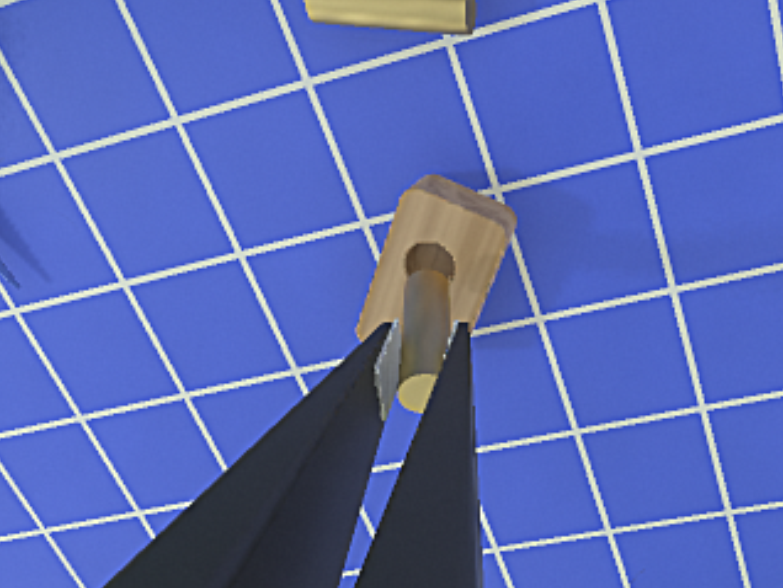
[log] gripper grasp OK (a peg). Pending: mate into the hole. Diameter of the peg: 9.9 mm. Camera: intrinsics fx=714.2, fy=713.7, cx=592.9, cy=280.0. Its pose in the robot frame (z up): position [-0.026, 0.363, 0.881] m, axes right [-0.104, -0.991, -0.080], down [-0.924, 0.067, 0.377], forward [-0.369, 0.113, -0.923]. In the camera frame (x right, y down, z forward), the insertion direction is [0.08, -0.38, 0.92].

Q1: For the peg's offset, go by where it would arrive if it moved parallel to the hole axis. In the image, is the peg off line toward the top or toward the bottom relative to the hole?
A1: Toward the bottom
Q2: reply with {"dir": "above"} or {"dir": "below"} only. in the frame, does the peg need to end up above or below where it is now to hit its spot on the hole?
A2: {"dir": "above"}
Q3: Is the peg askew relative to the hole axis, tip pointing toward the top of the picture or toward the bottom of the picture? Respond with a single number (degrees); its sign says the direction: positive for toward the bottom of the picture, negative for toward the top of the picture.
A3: -13
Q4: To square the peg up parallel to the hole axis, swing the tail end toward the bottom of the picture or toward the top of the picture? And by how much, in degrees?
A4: 13° up
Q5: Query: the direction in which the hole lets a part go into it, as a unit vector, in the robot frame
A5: [0.00, 0.00, -1.00]
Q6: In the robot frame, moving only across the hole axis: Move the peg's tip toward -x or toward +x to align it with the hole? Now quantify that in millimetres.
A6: 2.3 mm +x
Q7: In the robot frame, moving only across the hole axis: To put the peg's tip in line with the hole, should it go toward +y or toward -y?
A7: +y
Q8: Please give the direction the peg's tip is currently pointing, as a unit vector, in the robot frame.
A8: [0.25, 0.23, -0.94]
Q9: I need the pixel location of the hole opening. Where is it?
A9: [429, 266]
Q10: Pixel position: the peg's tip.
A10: [427, 287]
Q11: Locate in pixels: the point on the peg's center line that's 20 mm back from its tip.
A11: [426, 345]
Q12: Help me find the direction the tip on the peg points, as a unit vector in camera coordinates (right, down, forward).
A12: [-0.17, -0.57, 0.80]
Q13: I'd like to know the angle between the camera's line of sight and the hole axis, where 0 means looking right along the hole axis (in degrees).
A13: 27
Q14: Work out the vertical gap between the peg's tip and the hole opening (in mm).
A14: 7.3
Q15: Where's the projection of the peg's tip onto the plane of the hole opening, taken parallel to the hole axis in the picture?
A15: [436, 275]
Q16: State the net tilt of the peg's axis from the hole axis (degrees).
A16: 20
